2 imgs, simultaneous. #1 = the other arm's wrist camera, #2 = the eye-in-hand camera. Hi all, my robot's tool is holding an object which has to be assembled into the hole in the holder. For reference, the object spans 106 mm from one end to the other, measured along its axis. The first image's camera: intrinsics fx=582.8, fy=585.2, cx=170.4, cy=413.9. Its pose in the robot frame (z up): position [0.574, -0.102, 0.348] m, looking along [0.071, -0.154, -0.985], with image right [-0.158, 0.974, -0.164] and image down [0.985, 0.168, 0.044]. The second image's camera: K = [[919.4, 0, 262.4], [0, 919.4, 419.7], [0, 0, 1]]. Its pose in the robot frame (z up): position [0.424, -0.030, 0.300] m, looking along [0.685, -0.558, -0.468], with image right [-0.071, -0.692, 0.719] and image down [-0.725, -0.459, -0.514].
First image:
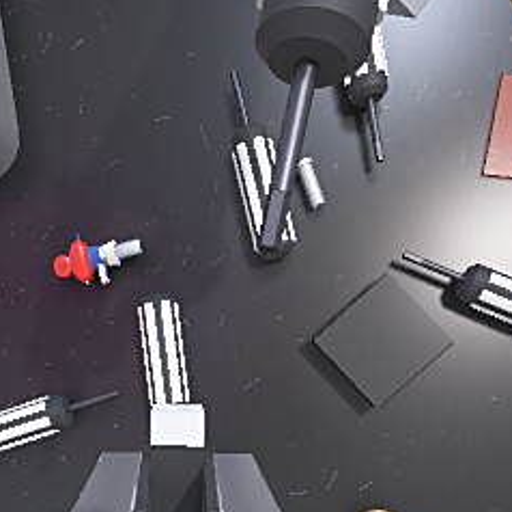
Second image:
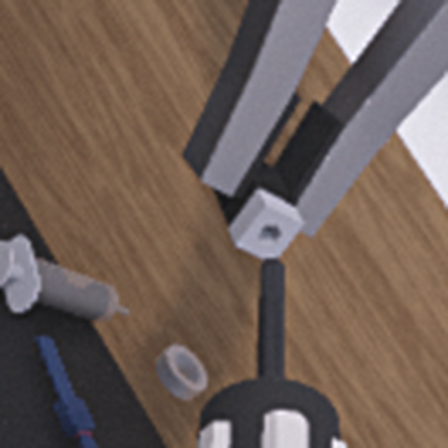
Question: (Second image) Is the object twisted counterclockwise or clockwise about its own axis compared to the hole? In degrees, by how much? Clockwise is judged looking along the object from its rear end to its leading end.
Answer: Unclear from this view: somewhere between 12 degrees clockwise and 26 degrees counterclockwise. I'd look again from closer, or from another side.

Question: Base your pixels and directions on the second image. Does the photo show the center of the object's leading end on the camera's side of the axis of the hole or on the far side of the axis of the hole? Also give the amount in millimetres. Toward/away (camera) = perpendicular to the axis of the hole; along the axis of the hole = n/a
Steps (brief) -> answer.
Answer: The second image: leading end at [272, 265], hole at [269, 235]
The first image: leading end at [267, 249], hole at [177, 409]
Let g be the gap along the axis, d the offset away from the second image's camera, and s the offset to the right in the second image
s ≈ -1.9 mm
In the second image it looks 4.8 mm out along the axis: 0.62 g + 0.79 d + 0.01 s = 4.8
In the first image it looks 28.3 mm out along the axis: 0.99 g + 0.09 d - 0.14 s = 28.3
Solving: g = 29.9 mm, d = -17.4 mm
So: 17.4 mm to the camera's side

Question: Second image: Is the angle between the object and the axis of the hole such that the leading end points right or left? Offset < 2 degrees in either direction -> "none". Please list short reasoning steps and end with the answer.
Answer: Leading end at [272, 265]
30 mm back along its center line: [269, 393]
If it were straight, that would be at [324, 384]
The difference has a component of 53.1 px left
At about 6.72 px/mm, that's 53.1 / 6.72 = 7.9 mm
Its rear end leans asin(7.9 / 30) = 15° that way, so its leading end points right
So: right

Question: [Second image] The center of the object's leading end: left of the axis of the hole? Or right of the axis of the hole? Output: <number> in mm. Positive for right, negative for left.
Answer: -1.9
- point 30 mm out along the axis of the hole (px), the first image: [179, 253]
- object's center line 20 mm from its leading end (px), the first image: [291, 139]
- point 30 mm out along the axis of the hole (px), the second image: [311, 327]
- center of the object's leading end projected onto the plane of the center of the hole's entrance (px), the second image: [231, 172]
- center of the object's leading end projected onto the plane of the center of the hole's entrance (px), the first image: [261, 417]

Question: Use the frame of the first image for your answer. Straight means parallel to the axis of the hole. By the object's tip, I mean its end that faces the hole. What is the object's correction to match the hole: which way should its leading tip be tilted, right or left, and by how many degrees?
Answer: Right, 11 degrees

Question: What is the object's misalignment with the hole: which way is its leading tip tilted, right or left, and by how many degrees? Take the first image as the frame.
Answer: Left, 11 degrees
